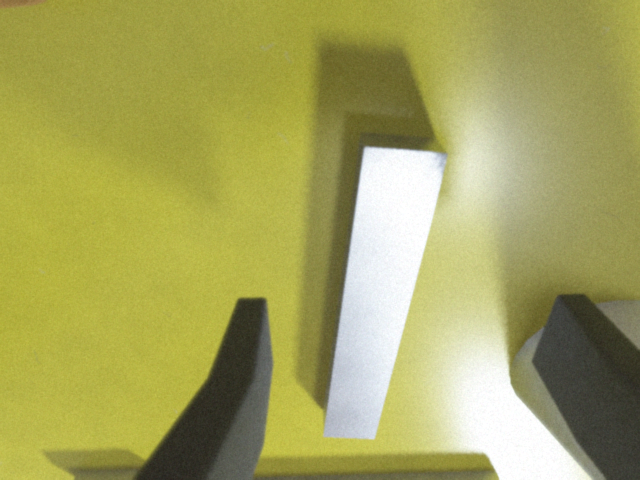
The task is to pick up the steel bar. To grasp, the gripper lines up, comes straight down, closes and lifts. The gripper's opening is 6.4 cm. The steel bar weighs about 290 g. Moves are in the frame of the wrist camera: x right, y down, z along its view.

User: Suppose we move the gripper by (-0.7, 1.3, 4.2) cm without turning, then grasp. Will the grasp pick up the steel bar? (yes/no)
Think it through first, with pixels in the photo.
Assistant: Open fingertips: (263, 343) and (454, 341)
Their height above the table: 2.0 cm
Way in: clear.
Between the pads: nothing. They close 0.7 cm short of it.
Answer: no
